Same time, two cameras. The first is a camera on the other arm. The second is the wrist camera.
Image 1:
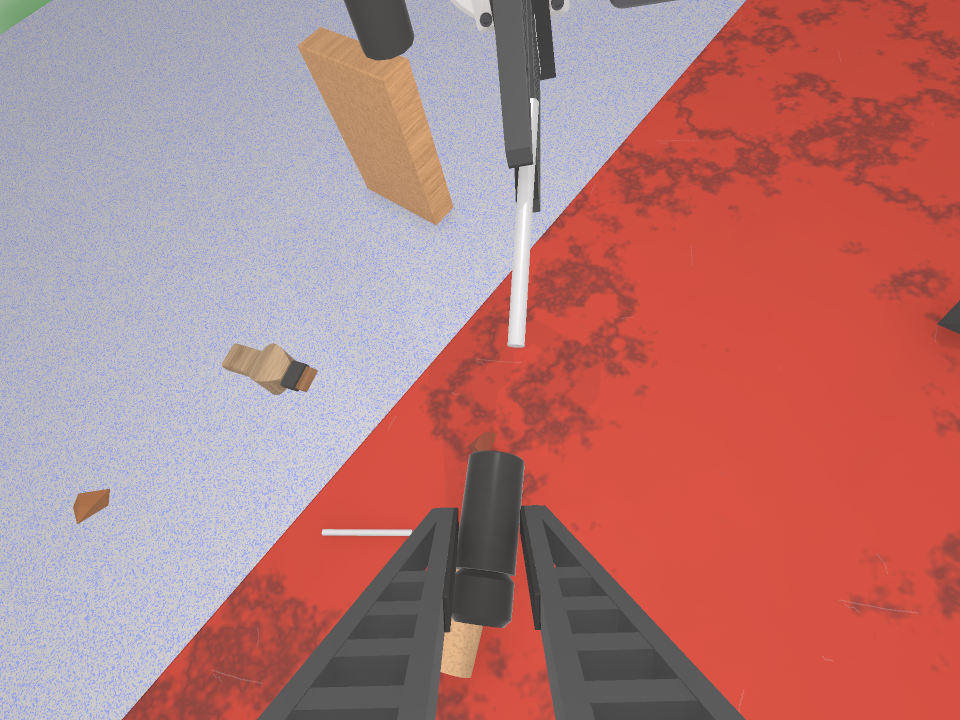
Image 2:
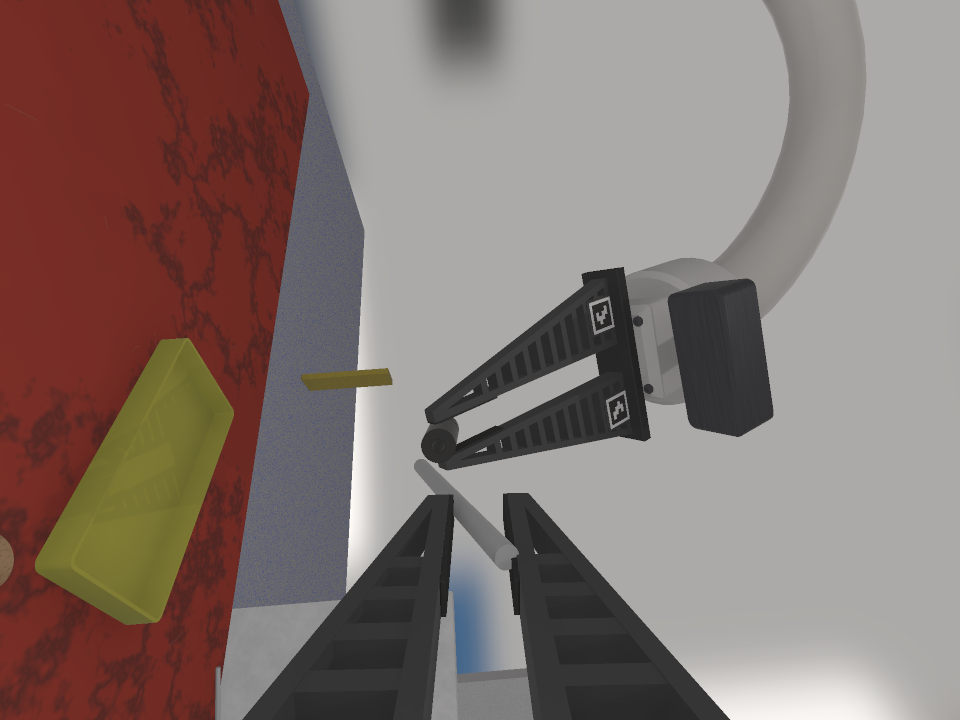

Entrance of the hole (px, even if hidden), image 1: [496, 458]
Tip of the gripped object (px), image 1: [515, 346]
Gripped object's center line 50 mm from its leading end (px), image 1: [527, 160]
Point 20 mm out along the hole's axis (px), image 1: [505, 376]
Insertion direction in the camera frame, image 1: [-0.12, 0.89, -0.44]
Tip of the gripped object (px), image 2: [421, 466]
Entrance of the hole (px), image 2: [438, 446]
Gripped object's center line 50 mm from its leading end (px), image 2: [474, 523]
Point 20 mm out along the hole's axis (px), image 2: [433, 460]
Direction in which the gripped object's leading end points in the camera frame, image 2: [-0.32, -0.02, 0.95]
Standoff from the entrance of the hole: 29.8 mm
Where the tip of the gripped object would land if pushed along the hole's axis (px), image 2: [430, 443]
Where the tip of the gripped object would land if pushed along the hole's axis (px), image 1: [503, 462]

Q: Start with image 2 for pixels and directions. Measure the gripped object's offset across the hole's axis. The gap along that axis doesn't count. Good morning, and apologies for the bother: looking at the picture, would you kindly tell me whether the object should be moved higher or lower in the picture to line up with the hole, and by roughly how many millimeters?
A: Lower, by 1.0 mm

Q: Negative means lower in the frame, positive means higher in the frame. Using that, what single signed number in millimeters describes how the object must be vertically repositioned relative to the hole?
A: -1.0 mm

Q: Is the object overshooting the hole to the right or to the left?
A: left

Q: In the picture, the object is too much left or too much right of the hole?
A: Too much left

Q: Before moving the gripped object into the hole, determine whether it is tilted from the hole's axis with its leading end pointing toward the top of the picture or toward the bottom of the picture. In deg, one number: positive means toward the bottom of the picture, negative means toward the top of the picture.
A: 2

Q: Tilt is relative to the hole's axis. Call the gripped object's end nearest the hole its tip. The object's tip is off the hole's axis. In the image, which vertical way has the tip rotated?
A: Down

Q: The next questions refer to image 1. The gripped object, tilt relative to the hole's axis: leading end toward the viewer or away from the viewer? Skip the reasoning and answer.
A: Away

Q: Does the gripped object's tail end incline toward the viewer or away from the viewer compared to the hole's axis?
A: Toward
